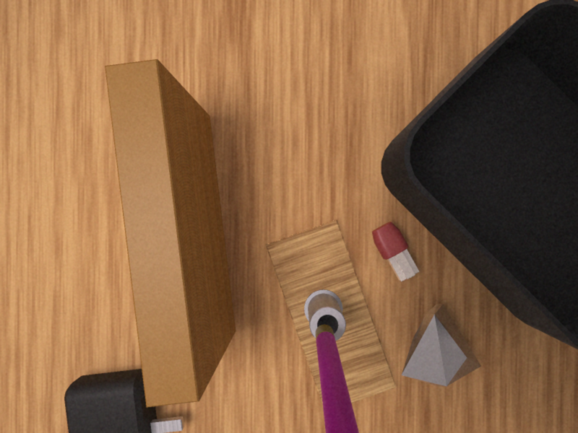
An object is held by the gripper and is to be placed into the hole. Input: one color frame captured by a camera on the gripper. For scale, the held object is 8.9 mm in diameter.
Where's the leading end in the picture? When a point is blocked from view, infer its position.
[324, 333]

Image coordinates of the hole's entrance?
[327, 325]

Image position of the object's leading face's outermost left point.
[317, 332]

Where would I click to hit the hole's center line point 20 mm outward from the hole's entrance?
[330, 336]

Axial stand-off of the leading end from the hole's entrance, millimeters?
Unclear from nearly end-on: roughly 0 to 15 mm. A side view would help.

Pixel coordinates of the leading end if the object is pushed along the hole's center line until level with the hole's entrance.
[324, 332]

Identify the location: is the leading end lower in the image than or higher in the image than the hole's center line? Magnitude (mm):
Lower, 3.5 mm

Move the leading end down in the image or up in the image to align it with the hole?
Up

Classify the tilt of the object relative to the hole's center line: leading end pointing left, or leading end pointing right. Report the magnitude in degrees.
0°

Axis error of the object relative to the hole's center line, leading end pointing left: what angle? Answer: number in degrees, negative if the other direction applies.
0

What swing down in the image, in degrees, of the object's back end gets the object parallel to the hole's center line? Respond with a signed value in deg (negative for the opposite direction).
0
